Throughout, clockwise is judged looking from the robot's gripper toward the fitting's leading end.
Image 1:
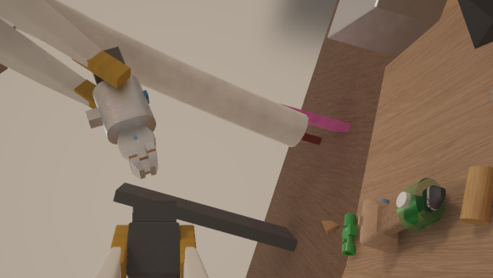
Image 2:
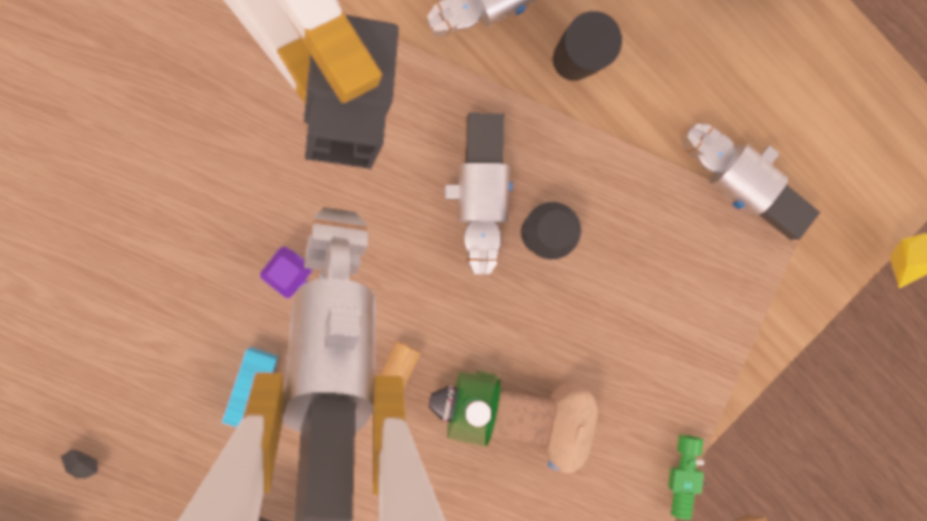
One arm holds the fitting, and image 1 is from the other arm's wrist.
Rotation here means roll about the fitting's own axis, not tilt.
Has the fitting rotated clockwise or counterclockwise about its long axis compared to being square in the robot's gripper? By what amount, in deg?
10.9 degrees clockwise

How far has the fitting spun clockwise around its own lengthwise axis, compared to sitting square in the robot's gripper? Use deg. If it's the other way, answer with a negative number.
10.9
